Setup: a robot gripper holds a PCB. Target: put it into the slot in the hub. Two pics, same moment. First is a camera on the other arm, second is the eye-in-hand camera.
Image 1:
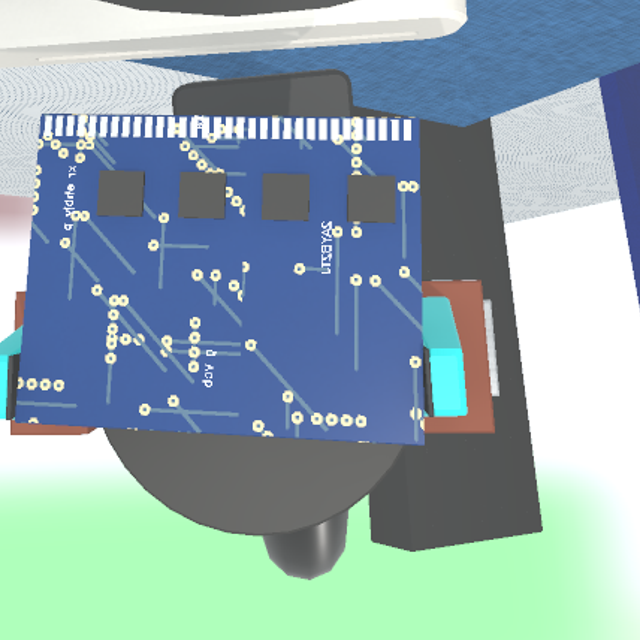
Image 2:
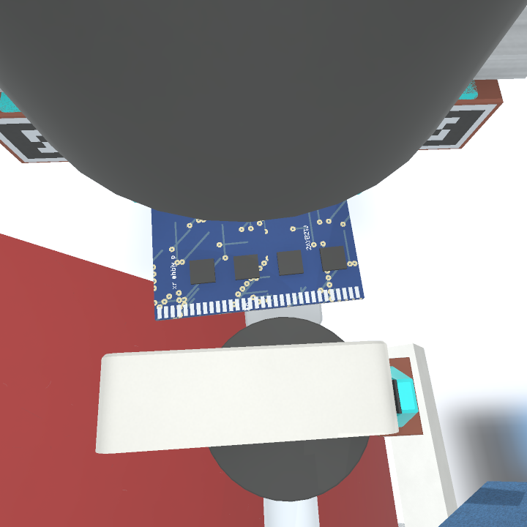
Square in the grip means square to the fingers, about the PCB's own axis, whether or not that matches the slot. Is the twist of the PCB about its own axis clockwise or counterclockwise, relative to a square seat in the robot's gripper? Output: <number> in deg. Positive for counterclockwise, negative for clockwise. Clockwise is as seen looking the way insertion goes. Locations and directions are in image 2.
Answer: 0
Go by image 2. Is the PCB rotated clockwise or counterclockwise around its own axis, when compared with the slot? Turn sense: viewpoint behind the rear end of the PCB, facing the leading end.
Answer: clockwise
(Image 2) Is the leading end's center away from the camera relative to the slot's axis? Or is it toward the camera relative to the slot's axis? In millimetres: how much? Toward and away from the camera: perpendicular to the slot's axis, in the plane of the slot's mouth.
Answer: 4.7 mm toward
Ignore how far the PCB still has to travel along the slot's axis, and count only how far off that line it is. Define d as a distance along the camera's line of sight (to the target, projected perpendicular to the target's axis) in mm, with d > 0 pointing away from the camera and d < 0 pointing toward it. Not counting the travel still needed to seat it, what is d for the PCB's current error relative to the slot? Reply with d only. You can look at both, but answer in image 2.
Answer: -4.7
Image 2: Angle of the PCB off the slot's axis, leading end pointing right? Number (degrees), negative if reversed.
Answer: 3
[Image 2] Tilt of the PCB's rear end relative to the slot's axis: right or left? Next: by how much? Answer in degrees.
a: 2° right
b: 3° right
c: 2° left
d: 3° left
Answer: d
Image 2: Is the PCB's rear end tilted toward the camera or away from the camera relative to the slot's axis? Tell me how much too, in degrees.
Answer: 1° toward
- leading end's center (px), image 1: (225, 116)
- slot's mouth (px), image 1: (220, 47)
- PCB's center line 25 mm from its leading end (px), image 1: (220, 263)
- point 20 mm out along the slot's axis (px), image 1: (222, 163)
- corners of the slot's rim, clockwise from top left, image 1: (39, 58), (412, 31), (411, 35), (44, 60)
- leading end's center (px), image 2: (261, 309)
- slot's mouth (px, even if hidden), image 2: (262, 346)
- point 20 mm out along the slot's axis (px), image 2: (259, 285)
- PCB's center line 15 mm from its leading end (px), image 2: (256, 263)
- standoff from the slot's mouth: 11.1 mm
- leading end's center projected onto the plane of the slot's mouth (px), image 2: (263, 345)
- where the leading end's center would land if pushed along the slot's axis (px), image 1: (224, 54)
